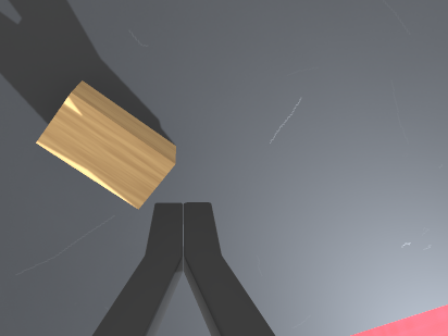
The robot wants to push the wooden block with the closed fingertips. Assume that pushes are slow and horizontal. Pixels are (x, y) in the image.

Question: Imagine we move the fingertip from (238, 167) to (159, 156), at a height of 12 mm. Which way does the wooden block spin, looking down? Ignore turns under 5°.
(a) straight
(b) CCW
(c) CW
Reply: a
